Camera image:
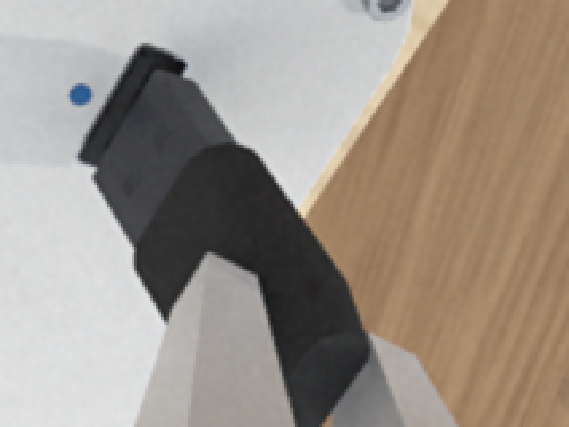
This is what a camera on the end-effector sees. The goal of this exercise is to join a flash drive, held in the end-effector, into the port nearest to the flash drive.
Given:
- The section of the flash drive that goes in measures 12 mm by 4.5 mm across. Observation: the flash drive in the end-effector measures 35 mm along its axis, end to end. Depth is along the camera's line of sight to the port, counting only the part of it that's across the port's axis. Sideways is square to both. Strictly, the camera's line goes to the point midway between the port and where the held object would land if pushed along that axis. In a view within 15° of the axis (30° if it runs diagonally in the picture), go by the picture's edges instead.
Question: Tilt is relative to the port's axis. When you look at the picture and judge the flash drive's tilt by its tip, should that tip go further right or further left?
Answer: The tip should go further right.

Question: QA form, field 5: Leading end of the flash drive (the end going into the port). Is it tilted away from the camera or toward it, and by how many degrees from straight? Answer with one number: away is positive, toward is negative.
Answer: -6°
